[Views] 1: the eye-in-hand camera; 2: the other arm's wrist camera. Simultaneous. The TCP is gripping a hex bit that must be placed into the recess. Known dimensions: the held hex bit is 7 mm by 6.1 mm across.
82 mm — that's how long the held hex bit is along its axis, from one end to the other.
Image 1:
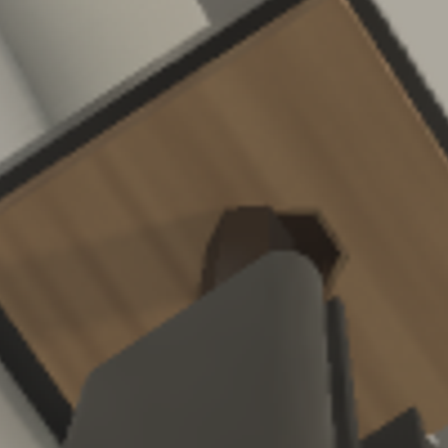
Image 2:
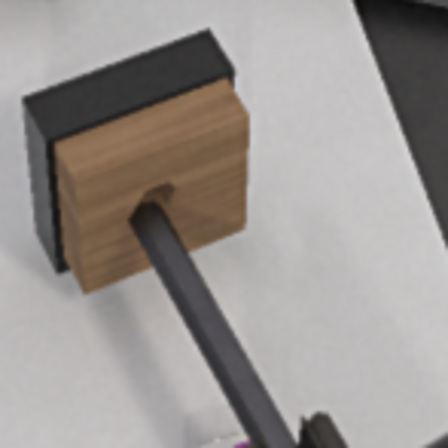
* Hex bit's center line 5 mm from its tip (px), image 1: x=249, y=256
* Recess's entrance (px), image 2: x=158, y=198
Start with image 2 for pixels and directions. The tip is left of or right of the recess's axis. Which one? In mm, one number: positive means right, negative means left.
-3
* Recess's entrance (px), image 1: x=292, y=258
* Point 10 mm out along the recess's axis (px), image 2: x=181, y=240
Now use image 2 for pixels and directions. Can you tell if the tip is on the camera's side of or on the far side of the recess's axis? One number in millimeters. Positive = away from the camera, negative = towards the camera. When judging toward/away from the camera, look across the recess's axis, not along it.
+1
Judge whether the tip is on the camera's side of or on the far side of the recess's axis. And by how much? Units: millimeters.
Far side, 1 mm
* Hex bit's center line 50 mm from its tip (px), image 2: x=269, y=435
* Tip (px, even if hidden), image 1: x=250, y=242
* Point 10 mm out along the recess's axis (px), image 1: x=292, y=288
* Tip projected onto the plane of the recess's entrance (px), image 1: x=250, y=242
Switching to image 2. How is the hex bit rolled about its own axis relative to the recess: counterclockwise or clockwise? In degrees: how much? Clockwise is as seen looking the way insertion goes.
Counterclockwise, 1°
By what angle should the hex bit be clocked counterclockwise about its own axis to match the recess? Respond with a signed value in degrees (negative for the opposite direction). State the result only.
-1
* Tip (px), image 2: x=144, y=211
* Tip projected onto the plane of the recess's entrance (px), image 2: x=143, y=211
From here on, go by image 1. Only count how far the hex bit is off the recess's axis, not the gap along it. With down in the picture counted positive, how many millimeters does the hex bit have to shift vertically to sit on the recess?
1 mm
